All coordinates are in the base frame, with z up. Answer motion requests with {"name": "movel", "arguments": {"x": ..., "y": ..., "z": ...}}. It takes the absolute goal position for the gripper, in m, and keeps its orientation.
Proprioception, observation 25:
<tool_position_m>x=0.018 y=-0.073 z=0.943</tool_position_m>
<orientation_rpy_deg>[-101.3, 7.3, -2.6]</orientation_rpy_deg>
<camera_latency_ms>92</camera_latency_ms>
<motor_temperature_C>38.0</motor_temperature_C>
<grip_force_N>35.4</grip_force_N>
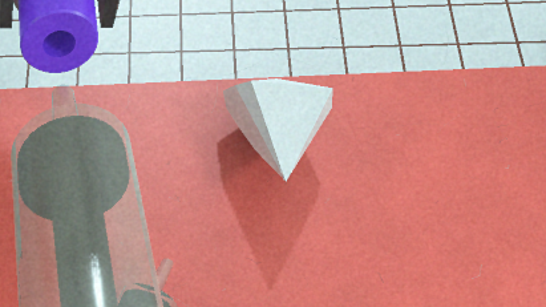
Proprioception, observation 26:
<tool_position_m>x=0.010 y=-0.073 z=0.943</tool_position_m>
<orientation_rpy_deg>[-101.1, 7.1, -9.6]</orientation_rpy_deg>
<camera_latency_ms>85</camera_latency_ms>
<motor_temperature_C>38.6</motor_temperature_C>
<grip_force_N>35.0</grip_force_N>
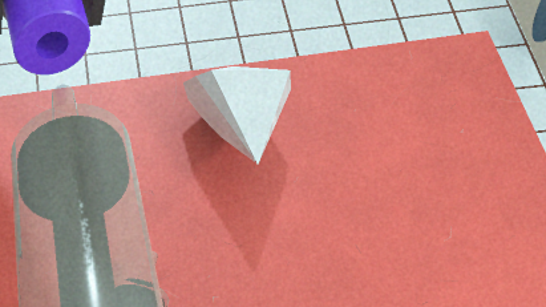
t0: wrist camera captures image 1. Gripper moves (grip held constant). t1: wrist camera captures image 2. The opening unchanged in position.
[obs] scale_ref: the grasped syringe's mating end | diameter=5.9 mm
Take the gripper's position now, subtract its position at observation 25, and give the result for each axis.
x=-0.008 y=0.000 z=0.000
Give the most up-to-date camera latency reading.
85 ms
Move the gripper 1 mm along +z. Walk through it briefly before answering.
Now at x=0.010 y=-0.073 z=0.943
Move by x=0.000 y=0.000 z=0.001
x: 0.010 + 0.000 = 0.010
y: -0.073 + 0.000 = -0.073
z: 0.943 + 0.001 = 0.944
=> {"name": "movel", "arguments": {"x": 0.010, "y": -0.073, "z": 0.944}}
